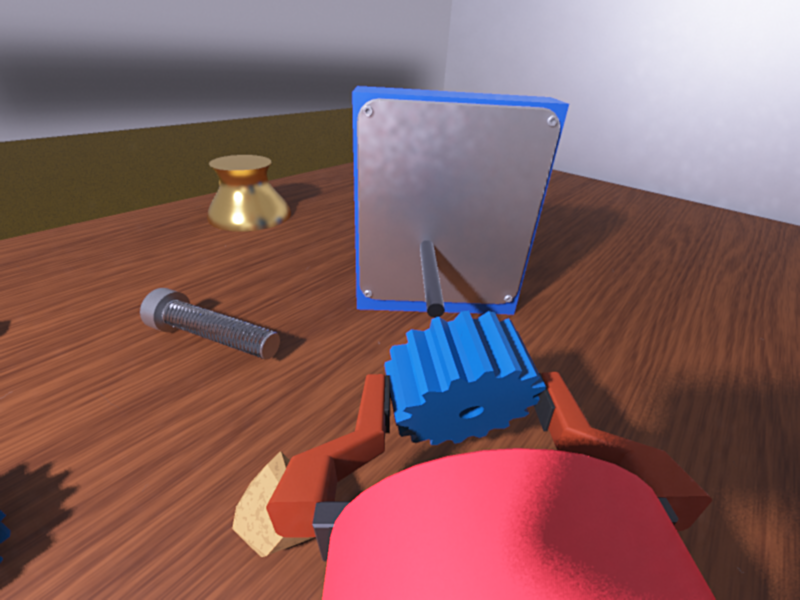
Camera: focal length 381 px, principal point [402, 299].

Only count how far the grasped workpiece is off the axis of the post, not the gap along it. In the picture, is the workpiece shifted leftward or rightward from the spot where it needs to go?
It's shifted rightward.
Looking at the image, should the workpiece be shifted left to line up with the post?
Yes
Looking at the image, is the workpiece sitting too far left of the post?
No
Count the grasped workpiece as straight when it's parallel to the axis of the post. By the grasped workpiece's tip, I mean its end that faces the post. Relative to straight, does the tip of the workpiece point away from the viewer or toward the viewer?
toward
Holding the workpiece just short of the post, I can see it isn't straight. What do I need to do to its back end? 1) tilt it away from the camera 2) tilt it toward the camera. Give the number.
2
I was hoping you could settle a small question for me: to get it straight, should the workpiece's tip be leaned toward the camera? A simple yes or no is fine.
No
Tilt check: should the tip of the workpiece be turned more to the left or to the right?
right
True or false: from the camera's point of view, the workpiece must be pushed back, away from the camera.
True
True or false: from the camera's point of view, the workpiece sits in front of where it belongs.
True
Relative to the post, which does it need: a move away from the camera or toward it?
away
